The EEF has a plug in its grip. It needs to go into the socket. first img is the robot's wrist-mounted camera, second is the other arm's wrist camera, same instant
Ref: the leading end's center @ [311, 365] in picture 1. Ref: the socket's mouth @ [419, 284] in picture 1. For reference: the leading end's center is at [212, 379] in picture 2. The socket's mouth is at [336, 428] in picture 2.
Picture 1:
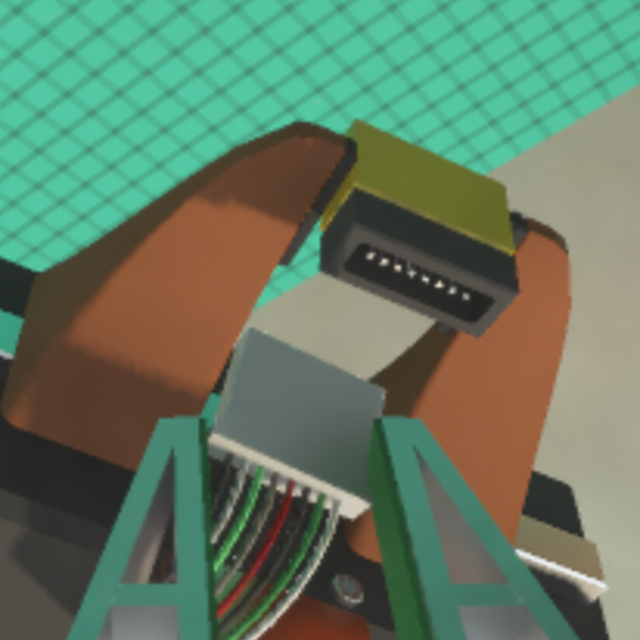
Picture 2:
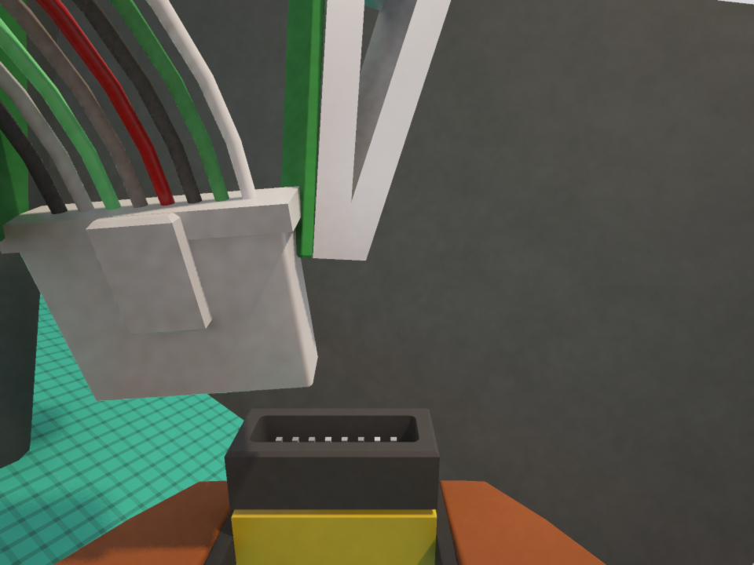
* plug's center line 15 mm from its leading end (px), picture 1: [286, 468]
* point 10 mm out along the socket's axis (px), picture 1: [421, 339]
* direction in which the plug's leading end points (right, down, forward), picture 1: [0.27, -0.76, 0.59]
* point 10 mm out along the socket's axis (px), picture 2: [333, 352]
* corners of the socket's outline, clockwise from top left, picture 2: [260, 415], [415, 415], [419, 442], [247, 442]
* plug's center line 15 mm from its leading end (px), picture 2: [159, 221]
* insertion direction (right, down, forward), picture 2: [0.00, 0.97, 0.26]
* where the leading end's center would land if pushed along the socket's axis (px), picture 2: [224, 485]
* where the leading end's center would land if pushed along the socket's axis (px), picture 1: [314, 301]
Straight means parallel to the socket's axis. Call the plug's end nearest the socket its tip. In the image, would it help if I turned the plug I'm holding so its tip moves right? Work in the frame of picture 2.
No
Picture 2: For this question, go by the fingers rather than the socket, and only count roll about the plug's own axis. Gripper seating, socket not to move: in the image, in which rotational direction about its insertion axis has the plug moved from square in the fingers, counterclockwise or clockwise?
Clockwise
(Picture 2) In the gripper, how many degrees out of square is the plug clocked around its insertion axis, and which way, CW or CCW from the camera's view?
21° CW
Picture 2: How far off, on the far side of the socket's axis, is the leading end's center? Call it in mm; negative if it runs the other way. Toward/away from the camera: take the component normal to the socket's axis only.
-6.3
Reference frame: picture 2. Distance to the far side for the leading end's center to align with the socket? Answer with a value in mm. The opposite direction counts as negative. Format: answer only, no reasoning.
6.3
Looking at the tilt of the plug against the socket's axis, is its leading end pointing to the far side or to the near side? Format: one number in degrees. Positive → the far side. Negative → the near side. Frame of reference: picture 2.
10
